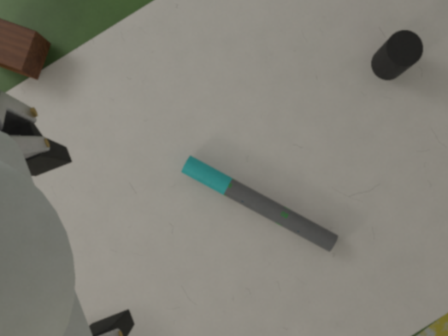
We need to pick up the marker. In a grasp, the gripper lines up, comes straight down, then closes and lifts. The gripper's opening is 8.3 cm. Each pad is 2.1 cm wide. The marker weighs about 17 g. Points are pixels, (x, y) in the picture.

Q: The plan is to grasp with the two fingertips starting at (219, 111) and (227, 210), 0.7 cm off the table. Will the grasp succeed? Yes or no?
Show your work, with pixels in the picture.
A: Way in: clear.
The fingers overlap it by 1.0 cm from their tips.
Width at the pads: 3.6 cm
Once gripped, the pads press on it head-on.
Weight: about 17 g
Center of mass: (259, 203), 3.1 cm horizontally from the middle of where it's gripped
The pads can hold that.
Answer: Yes
